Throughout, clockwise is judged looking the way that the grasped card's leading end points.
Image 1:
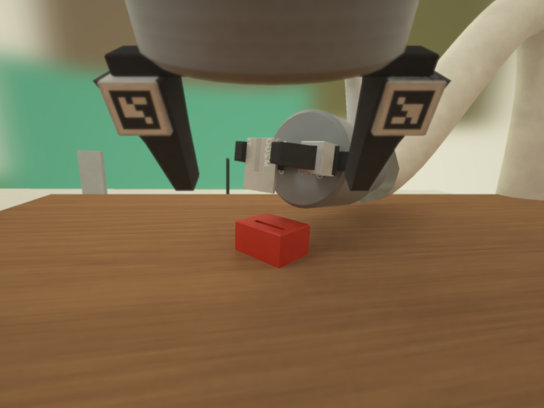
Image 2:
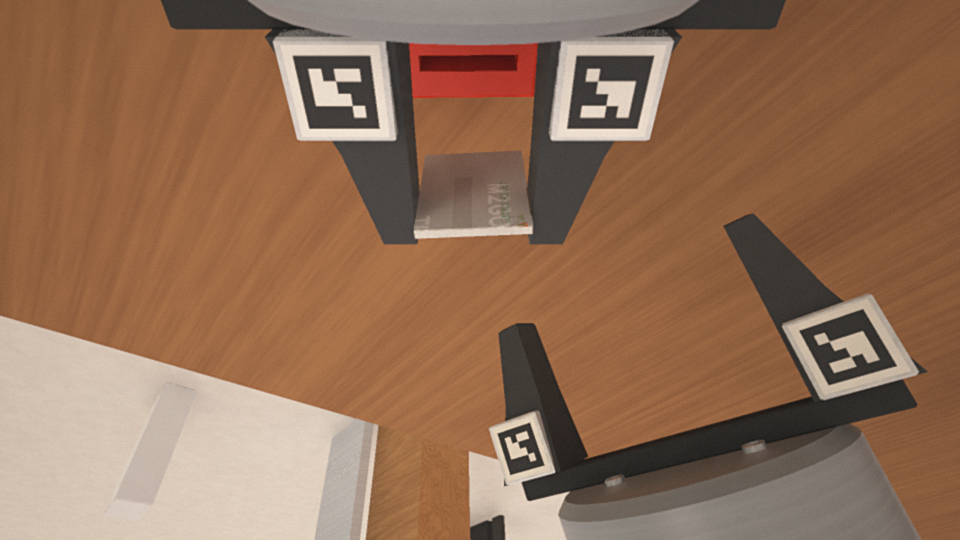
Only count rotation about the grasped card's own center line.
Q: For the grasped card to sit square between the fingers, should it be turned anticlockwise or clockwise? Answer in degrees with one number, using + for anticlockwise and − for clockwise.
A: -3
